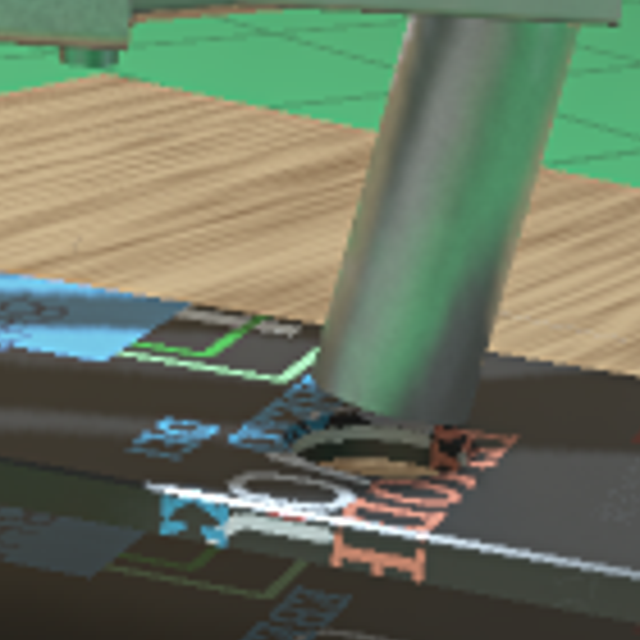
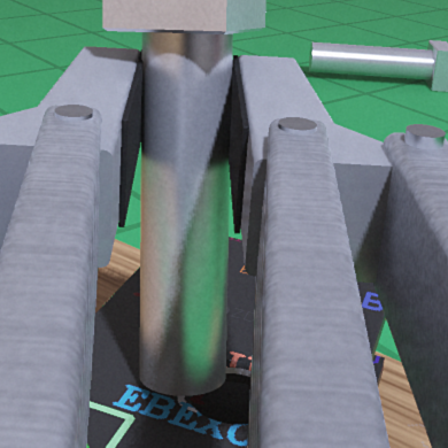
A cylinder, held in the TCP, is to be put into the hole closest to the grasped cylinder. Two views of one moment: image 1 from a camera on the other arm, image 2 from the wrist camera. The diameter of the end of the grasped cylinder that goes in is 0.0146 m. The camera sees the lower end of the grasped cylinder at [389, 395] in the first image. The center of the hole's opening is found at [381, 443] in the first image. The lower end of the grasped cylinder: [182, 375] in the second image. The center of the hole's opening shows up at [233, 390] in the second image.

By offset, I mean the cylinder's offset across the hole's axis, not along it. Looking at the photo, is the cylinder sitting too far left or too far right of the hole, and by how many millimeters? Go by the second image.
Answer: Too far left, 8.8 mm

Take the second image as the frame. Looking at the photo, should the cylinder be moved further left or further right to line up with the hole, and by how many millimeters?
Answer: Further right, 8.8 mm

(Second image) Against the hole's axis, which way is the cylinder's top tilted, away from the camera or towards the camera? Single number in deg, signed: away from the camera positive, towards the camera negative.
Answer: 11

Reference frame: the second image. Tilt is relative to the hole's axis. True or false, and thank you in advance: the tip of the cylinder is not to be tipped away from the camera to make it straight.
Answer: False

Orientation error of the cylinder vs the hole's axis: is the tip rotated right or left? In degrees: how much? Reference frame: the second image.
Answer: Right, 3°

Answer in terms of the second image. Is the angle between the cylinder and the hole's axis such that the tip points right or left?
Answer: Right
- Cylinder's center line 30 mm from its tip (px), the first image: [480, 73]
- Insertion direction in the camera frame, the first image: [-0.08, 0.98, 0.20]
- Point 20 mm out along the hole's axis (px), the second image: [242, 286]
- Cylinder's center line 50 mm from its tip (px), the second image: [186, 82]
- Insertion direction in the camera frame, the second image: [-0.05, 0.95, 0.32]
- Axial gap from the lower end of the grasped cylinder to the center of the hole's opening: 1.6 mm
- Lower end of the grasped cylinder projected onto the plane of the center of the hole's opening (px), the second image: [182, 383]
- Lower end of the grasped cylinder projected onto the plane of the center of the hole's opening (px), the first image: [388, 412]
